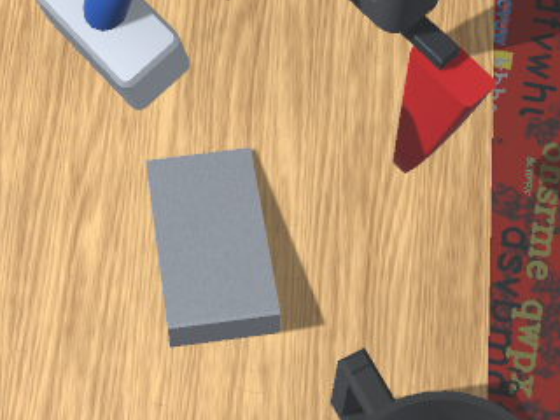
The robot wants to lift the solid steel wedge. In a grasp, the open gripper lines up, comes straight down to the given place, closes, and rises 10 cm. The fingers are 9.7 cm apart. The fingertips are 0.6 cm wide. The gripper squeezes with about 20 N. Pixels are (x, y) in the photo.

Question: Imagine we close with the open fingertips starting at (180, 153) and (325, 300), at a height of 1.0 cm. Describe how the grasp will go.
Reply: It slips out of the fingers as they lift.
